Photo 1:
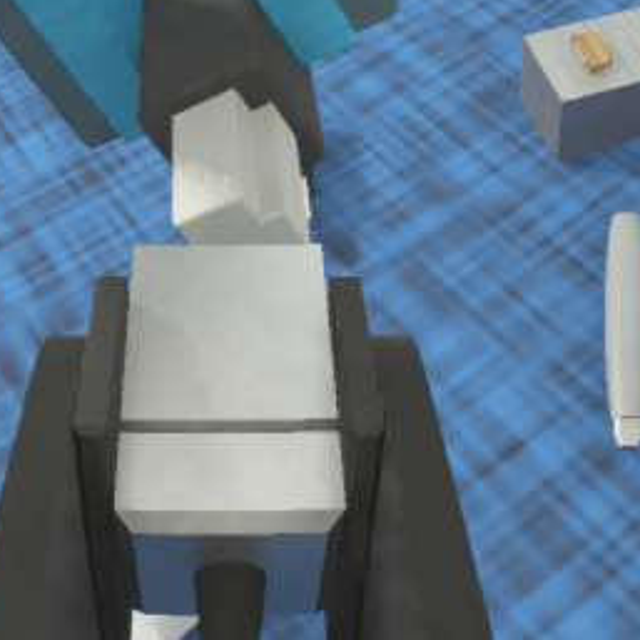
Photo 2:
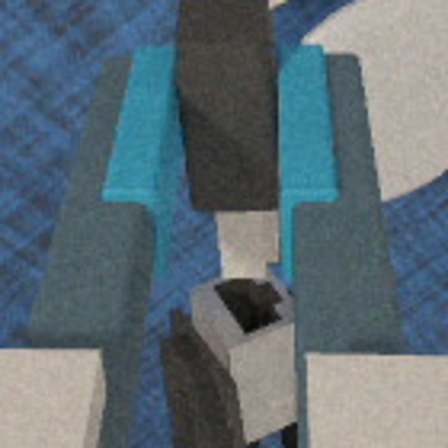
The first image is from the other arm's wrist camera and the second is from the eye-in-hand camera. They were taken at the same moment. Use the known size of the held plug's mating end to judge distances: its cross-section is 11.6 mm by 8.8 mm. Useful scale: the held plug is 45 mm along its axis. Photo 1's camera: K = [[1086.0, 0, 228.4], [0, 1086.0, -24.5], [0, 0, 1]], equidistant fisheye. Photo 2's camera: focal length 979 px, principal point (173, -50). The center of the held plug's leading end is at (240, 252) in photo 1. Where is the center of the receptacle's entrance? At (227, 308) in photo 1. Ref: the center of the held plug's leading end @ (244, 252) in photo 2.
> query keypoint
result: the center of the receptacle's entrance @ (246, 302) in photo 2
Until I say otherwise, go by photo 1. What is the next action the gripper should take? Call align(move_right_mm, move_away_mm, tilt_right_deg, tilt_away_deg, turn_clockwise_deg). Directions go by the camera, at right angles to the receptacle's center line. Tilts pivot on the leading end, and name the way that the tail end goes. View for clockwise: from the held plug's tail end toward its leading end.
align(-1.2, -2.3, 2, 0, -29)

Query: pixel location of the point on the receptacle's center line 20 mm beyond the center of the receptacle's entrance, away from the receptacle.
(226, 145)

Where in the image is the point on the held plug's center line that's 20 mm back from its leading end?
(230, 108)

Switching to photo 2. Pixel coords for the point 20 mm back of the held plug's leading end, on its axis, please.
(235, 155)

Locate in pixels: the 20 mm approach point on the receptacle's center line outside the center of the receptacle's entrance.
(241, 207)

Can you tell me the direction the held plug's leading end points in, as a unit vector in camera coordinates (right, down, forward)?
[0.11, 0.89, 0.45]

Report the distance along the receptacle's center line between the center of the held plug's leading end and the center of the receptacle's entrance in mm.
8 mm

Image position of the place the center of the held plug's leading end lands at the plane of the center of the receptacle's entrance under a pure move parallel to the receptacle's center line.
(246, 290)

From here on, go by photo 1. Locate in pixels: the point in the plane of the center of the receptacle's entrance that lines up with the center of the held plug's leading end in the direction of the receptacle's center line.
(242, 326)
